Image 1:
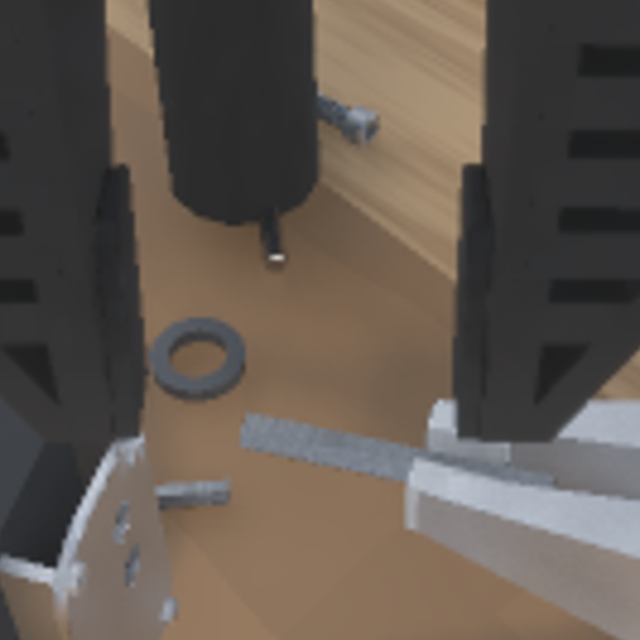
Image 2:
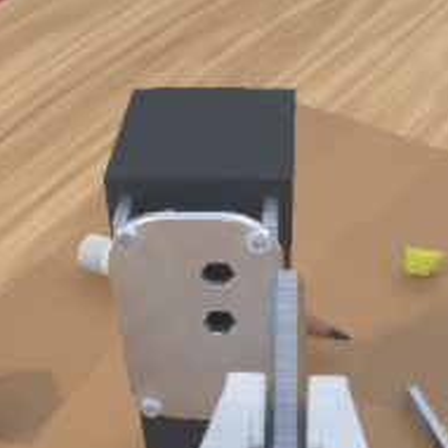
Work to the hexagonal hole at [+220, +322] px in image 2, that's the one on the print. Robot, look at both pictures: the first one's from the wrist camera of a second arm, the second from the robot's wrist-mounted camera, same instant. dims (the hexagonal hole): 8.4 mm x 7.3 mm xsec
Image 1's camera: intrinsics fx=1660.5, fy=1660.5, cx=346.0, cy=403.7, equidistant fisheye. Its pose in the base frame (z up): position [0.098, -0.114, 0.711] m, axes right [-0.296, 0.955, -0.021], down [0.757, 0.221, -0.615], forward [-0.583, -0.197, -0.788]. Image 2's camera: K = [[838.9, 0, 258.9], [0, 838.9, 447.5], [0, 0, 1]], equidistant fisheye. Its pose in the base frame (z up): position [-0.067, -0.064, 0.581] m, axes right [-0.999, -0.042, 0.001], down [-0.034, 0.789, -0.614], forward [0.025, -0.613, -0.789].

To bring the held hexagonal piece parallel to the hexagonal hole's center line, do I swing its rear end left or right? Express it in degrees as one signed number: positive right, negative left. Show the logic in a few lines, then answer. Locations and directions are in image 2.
Tip at (286, 281)
30 mm back along its center line: (285, 392)
If it were straight, that would be at (283, 394)
The difference has a component of 2.0 px right
At about 5.78 px/mm, that's 2.0 / 5.78 = 0.3 mm
Its rear end leans asin(0.3 / 30) = 1° that way, so its tip points left
Answer: -1

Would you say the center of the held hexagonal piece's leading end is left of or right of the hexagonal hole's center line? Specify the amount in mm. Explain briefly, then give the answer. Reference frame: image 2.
Tip at (286, 281), hexagonal hole at (220, 322)
Gap along the axis ≈ 20.1 mm
Pushed straight in, it lands at (288, 221)
Its miss has a component of 60.7 px right
Scale that way ≈ 4.4 px/mm
Offset = 60.7 / 4.4 = 13.8 mm
Answer: 13.8 mm right

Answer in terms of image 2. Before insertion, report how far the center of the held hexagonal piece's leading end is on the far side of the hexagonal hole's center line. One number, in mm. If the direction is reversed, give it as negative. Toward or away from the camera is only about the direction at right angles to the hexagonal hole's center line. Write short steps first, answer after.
Image 2: tip at (286, 281), hexagonal hole at (220, 322)
Image 1: tip at (245, 430), hexagonal hole at (132, 565)
Let g be the gap along the axis, d the offset away from image 2's camera, and s the offset to the right in image 2
s ≈ 13.8 mm
In image 2 it looks -9.5 mm out along the axis: 0.69 g + 0.72 d - 0.04 s = -9.5
In image 1 it looks 13.4 mm out along the axis: 0.96 g + 0.25 d + 0.16 s = 13.4
Solving: g = 19.8 mm, d = -31.4 mm
Answer: -31.4
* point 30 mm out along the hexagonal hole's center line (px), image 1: (278, 604)
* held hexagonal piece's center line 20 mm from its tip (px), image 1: (351, 452)
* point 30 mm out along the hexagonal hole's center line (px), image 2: (209, 417)
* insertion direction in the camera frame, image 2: [0.04, -0.79, 0.61]
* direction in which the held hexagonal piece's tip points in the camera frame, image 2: [0.03, -0.78, 0.63]
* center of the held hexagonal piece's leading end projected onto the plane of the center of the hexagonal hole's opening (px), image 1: (142, 405)
